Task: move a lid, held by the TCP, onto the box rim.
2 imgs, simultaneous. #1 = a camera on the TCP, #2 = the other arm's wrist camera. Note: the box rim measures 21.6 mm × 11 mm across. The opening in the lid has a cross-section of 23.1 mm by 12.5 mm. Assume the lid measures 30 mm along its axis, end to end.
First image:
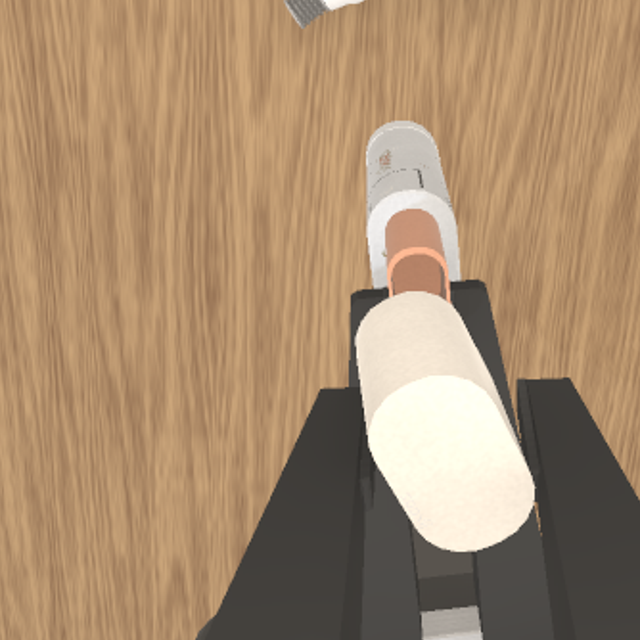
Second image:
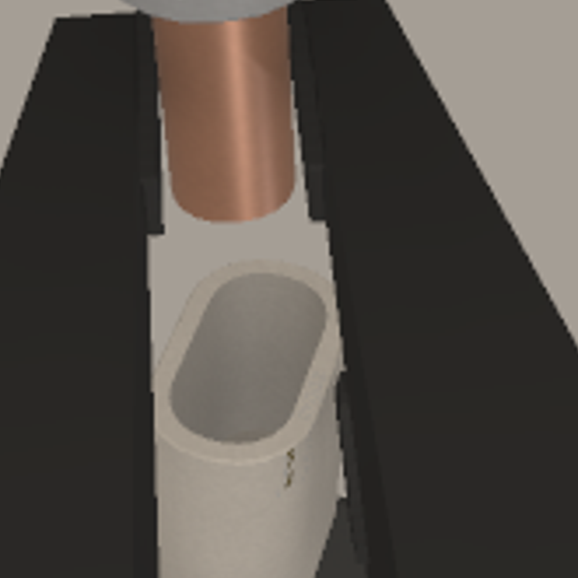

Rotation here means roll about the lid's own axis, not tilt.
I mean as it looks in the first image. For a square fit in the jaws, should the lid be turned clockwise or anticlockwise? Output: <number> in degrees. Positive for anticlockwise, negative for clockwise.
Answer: -23
